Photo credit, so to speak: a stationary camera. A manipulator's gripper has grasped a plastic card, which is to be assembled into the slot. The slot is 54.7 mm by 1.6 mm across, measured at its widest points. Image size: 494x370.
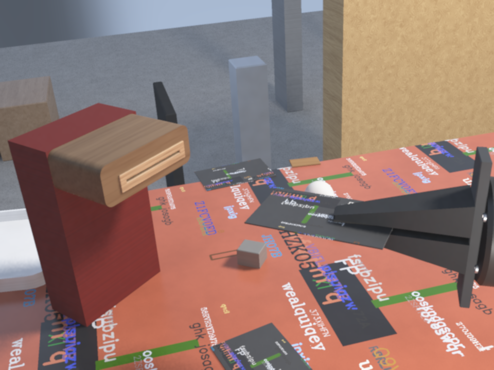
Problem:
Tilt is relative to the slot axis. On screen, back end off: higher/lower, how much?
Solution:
Higher, 6°
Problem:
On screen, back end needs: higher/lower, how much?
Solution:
Lower, 6°
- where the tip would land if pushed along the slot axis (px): (163, 175)
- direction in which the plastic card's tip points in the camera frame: [-0.91, -0.15, 0.39]
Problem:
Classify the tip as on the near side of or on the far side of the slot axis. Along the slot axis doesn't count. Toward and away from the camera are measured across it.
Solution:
far side
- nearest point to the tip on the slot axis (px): (254, 194)
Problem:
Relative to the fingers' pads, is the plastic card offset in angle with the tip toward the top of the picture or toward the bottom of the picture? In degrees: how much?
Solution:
0 degrees
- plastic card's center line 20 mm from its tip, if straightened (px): (287, 211)
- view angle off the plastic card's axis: 69 degrees
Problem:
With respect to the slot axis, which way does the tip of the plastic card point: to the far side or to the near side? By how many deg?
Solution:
near side, 9 degrees
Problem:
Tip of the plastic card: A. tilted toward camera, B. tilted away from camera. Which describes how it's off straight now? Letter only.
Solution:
A
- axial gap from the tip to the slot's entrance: 86.9 mm
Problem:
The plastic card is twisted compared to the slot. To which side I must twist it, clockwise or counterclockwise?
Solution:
Counterclockwise
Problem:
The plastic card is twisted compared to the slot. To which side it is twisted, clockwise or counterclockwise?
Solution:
Clockwise
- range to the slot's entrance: 43.4 cm
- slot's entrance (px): (154, 165)
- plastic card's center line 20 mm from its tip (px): (290, 209)
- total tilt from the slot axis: 11 degrees
